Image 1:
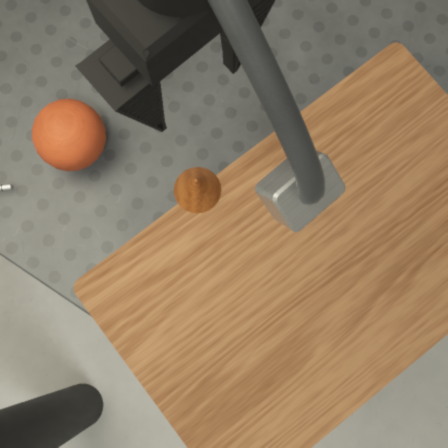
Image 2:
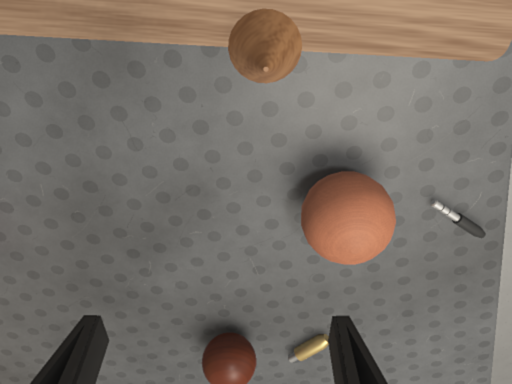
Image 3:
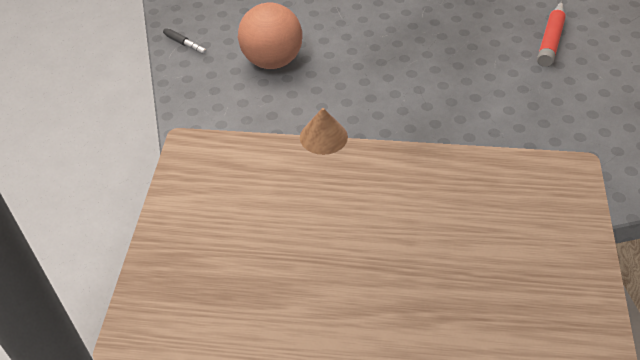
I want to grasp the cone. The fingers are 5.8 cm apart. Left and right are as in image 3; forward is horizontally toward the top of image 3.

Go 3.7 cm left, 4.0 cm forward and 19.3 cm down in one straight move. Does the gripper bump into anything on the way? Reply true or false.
false
